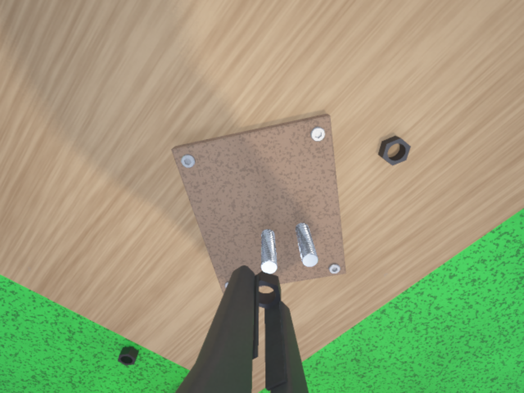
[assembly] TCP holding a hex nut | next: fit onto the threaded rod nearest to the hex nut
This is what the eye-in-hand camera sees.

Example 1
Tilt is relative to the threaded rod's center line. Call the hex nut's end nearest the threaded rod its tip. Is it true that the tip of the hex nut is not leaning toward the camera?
Yes

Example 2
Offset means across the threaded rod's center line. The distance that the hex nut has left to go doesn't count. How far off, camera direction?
2.0 mm too close to the camera.

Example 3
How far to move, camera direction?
2.0 mm away from the camera.

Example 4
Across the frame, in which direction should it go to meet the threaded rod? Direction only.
right

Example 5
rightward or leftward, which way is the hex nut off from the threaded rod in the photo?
leftward

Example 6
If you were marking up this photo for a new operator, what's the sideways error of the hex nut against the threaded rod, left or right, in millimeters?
Left, 1.5 mm
